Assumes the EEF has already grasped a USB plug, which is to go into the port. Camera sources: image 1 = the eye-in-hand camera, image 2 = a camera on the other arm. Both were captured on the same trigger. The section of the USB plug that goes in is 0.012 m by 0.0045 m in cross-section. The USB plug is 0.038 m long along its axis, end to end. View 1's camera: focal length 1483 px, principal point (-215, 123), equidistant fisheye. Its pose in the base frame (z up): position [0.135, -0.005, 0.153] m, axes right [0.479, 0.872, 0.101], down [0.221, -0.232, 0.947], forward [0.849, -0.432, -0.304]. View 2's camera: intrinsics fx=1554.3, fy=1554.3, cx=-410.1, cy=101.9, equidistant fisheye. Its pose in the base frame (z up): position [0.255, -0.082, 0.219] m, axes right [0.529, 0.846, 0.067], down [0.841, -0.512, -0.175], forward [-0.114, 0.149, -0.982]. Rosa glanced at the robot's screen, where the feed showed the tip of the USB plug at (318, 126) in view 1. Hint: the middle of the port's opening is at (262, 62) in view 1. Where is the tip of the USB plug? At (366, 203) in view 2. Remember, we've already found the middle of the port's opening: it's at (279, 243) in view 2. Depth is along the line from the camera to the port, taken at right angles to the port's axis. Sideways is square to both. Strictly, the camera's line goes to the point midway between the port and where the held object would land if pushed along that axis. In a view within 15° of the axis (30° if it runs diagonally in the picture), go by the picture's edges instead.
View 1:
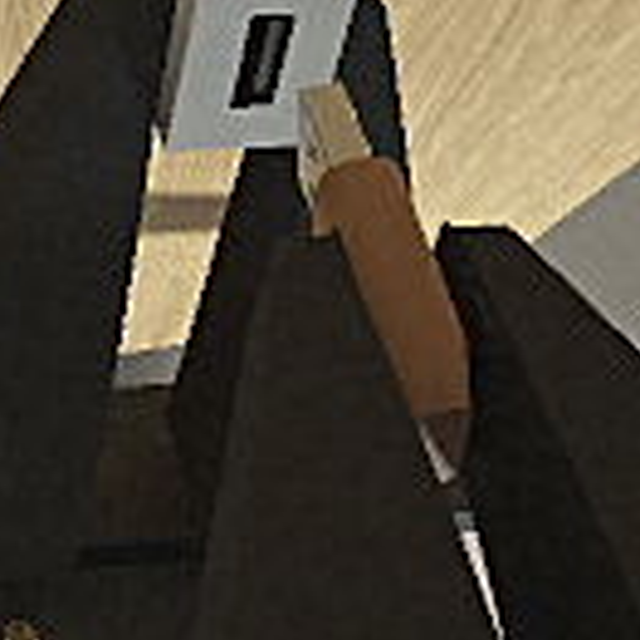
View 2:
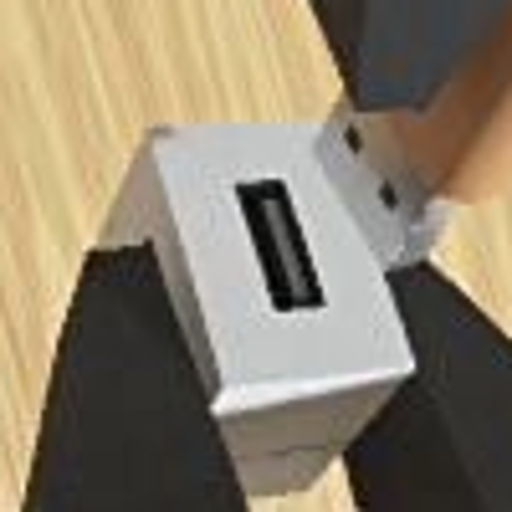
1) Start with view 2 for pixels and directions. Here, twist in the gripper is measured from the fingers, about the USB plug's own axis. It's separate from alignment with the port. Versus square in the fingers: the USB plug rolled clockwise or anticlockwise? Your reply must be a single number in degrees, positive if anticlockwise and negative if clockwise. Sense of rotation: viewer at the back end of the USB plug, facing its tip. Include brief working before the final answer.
Across its tip, its midline runs from (329, 142) to (405, 266)
Square in the fingers, that would run from (342, 140) to (391, 270)
So it's rolled about 12° anticlockwise
Answer: 12
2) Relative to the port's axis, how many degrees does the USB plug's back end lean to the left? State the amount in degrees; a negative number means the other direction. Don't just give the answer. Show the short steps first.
Tip at (366, 203)
10 mm back along its center line: (415, 124)
If it were straight, that would be at (417, 123)
The difference has a component of 1.1 px to the left
At about 13.54 px/mm, that's 1.1 / 13.54 = 0.1 mm
Its back end leans asin(0.1 / 10) = 1° that way, so its tip points to the right
Answer: 1
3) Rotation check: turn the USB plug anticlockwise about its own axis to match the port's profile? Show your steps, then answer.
Across its tip, its midline runs from (329, 142) to (405, 266)
Matched to the port, that would run from (342, 140) to (391, 270)
So it's rolled about 12° anticlockwise
Answer: No
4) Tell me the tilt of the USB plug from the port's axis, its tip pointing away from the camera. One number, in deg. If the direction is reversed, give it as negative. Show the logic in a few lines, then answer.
If it were straight, the USB plug would be seen about 43° from end-on
It's seen about 42° from end-on
Its back end leans 43 - 42 = 1° nearer to the camera, so its tip points further from the camera
Answer: 1
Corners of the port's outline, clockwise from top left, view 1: (251, 15), (296, 14), (272, 106), (228, 108)
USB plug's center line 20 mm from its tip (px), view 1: (376, 282)
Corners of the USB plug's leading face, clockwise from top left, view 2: (307, 149), (351, 135), (427, 258), (382, 275)
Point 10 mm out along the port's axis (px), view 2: (323, 170)
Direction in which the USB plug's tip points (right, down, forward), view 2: [0.03, 0.61, 0.79]
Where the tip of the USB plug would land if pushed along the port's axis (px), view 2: (331, 258)
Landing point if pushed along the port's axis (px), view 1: (296, 73)
